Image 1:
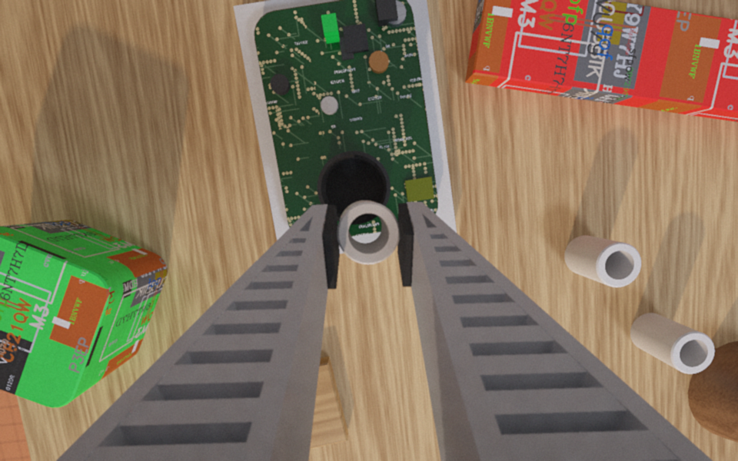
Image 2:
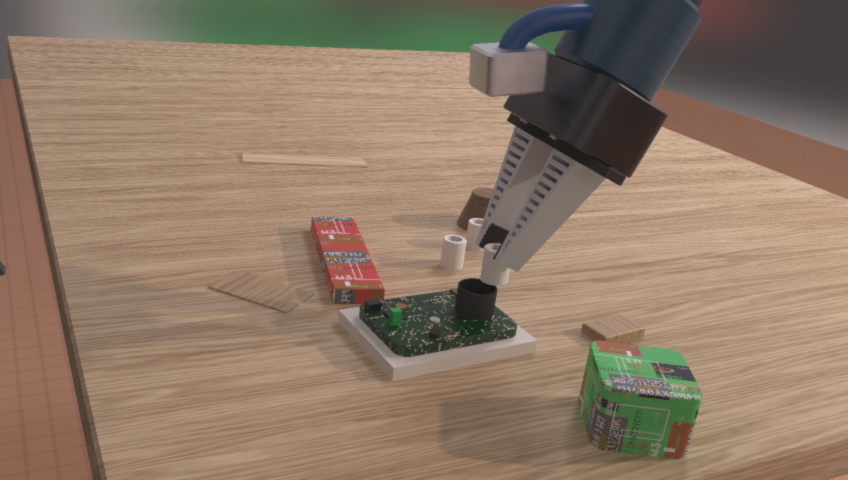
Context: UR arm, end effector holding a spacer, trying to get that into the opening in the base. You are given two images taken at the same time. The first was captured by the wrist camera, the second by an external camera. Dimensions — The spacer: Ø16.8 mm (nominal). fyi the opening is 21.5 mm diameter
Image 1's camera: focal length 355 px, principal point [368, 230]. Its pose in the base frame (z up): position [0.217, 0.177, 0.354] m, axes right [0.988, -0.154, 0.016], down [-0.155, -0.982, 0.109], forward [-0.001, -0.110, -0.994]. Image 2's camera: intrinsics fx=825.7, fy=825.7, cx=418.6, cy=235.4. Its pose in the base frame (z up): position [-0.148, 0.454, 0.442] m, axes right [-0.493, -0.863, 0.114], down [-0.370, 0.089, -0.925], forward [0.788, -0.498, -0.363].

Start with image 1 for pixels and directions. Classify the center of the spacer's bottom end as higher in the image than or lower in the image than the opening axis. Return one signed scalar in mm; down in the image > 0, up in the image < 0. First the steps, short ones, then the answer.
Leading end at [365, 226], opening at [353, 188]
Gap along the axis ≈ 1.9 mm
Pushed straight in, it lands at [365, 225]
Its miss has a component of 37.7 px down in the image
Scale that way ≈ 3.06 px/mm
Offset = 37.7 / 3.06 = 12.3 mm
Final answer: 12.3

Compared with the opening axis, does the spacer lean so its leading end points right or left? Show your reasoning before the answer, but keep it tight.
Leading end at [365, 226]
20 mm back along its center line: [368, 233]
If it were straight, that would be at [365, 233]
The difference has a component of 3.0 px right
At about 3.73 px/mm, that's 3.0 / 3.73 = 0.8 mm
Its rear end leans asin(0.8 / 20) = 2° that way, so its leading end points left
Final answer: Left

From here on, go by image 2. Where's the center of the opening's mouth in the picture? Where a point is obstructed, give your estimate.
[477, 286]

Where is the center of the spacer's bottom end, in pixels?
[494, 280]

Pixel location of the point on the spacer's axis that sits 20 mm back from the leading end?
[498, 249]

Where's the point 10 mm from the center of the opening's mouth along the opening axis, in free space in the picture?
[480, 271]

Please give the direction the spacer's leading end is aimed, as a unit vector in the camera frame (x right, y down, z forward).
[-0.09, 0.94, 0.33]

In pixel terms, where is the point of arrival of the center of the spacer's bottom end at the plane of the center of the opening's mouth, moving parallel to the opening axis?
[493, 282]

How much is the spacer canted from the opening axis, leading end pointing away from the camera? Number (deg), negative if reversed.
-2

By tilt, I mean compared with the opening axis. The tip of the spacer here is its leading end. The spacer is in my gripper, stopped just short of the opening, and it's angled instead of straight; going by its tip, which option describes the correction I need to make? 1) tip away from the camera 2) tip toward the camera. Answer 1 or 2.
1
